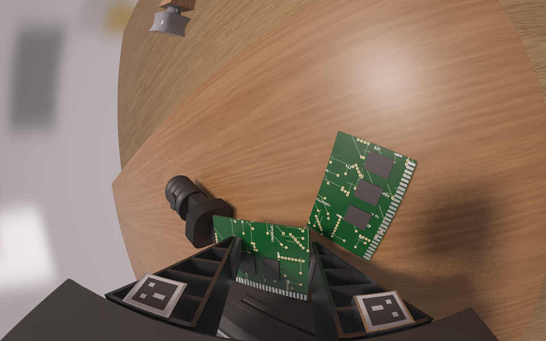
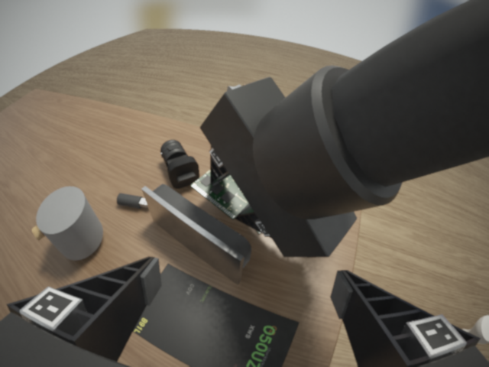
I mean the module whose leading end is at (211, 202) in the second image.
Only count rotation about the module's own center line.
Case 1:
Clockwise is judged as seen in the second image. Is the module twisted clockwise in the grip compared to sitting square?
no

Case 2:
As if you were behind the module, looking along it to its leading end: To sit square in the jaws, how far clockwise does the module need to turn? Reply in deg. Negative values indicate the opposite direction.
-26

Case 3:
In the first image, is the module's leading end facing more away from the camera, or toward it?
away

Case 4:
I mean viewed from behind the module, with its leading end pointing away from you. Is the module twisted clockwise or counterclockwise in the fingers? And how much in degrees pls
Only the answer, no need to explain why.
26° clockwise

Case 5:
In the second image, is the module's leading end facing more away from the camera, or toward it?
toward

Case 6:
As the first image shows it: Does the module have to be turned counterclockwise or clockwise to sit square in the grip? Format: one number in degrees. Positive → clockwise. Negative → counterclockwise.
-26
